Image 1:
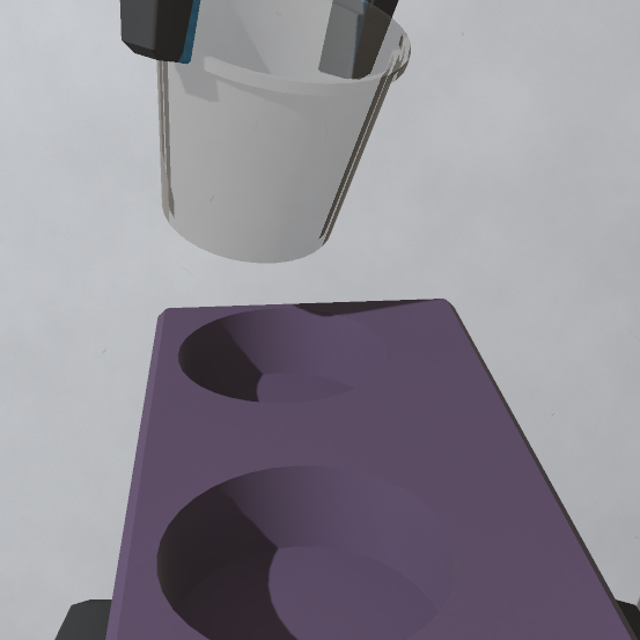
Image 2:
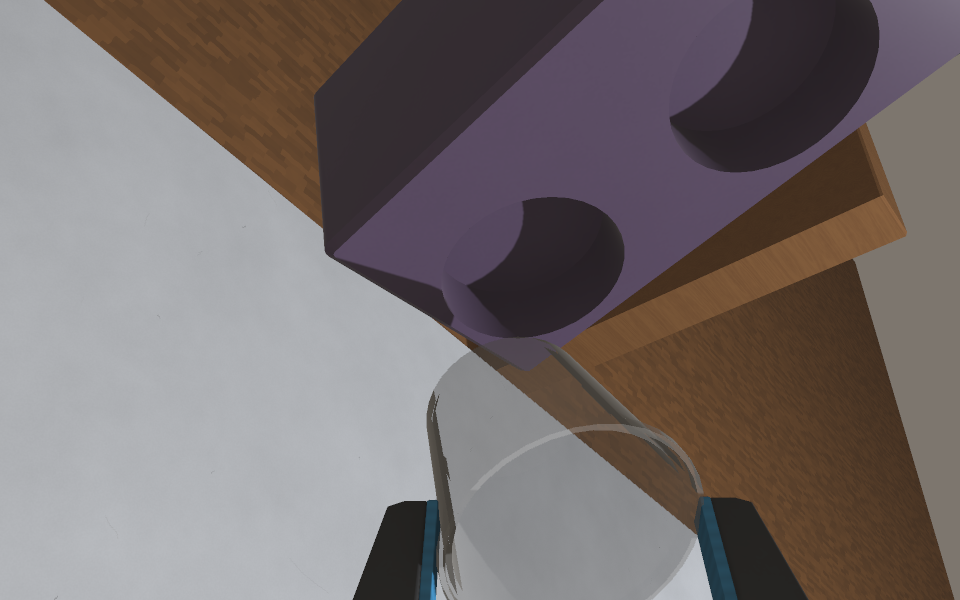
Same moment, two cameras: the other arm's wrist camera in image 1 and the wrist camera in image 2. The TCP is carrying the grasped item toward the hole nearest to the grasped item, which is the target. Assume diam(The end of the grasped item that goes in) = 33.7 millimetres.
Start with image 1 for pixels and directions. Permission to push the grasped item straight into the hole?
Not yet. Tilt the grasped item's rear end 10 degrees left and 15 degrees away from the camera, pivoting on its leading end. Shift the grasped item 6 mm right and 18 mm towards the camera. Then slide it straight in.
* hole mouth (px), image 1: (281, 350)
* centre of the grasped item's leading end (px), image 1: (248, 211)
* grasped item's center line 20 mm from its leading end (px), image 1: (264, 119)
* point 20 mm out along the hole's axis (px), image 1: (280, 251)
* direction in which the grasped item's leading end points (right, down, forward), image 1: [-0.17, 0.74, 0.65]
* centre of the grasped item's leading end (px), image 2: (507, 410)
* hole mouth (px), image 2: (534, 273)
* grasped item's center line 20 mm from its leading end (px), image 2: (539, 470)
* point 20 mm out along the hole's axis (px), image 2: (558, 342)
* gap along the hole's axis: 22 mm
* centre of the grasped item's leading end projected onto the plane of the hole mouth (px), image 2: (487, 333)
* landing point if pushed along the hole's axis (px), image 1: (251, 311)
